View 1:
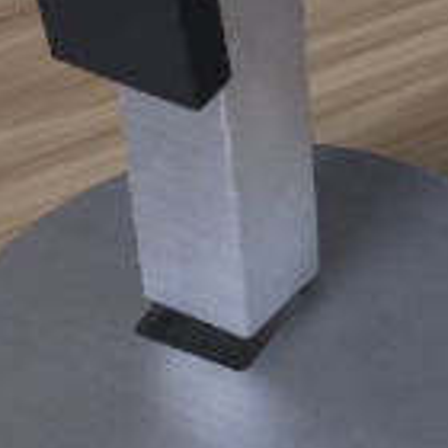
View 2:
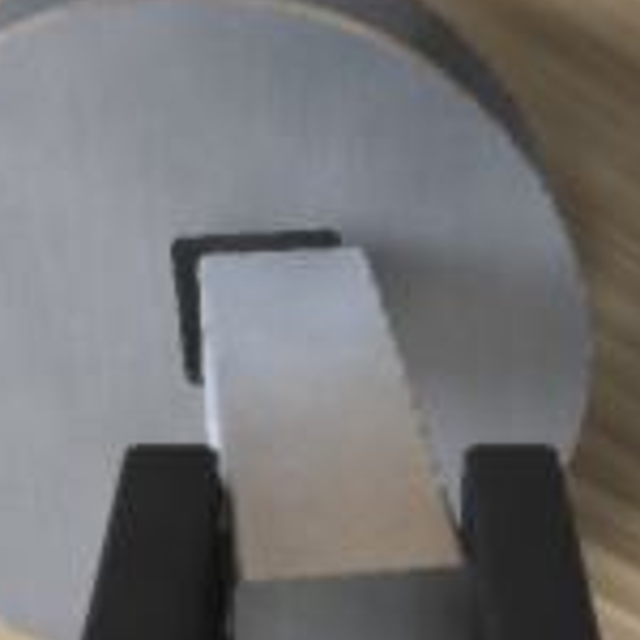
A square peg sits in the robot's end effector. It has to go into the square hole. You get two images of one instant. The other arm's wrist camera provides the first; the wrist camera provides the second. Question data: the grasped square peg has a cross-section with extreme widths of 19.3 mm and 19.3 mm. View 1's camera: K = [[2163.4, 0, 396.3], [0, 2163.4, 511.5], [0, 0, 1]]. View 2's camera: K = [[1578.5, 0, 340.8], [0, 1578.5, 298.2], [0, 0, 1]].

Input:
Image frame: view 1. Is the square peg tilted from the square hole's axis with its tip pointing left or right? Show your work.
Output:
Tip at (232, 280)
30 mm back along its center line: (215, 111)
If it were straight, that would be at (201, 127)
The difference has a component of 17.2 px right
At about 7.29 px/mm, that's 17.2 / 7.29 = 2.4 mm
Its tail end leans asin(2.4 / 30) = 5° that way, so its tip points left
Final answer: left
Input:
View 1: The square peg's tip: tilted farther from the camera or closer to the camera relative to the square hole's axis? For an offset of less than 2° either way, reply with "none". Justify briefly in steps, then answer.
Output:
If it were straight, the square peg would be seen about 45° from end-on
It's seen about 51° from end-on
Its tail end leans 51 - 45 = 6° farther from the camera, so its tip points closer to the camera
Final answer: closer
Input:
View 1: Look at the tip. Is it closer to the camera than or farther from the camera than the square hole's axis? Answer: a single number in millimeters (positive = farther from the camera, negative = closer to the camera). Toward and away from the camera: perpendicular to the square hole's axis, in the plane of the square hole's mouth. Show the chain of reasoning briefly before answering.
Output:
View 1: tip at (232, 280), square hole at (222, 307)
View 2: tip at (284, 326), square hole at (261, 309)
Let g be the gap along the axis, d the offset away from view 1's camera, and s the offset to the right in view 1
s ≈ 2.3 mm
In view 1 it looks 3.6 mm out along the axis: 0.7 g + 0.71 d = 3.6
In view 2 it looks 1.7 mm out along the axis: 0.46 g - 0.68 d + 0.58 s = 1.7
Solving: g = 3.4 mm, d = 1.7 mm
Final answer: 1.7
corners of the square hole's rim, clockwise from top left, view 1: (201, 244), (313, 283), (244, 374), (130, 332)
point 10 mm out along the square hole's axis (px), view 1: (212, 259)
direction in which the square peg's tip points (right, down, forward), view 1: [0.02, 0.70, 0.71]
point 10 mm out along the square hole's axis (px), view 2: (257, 349)
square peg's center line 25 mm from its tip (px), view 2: (306, 436)
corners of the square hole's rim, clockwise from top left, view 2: (168, 237), (340, 228), (350, 378), (186, 386)
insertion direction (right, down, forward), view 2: [0.00, -0.45, 0.89]
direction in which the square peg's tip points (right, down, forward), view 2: [-0.12, -0.44, 0.89]
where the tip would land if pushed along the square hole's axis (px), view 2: (285, 313)
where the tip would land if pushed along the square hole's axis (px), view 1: (235, 296)
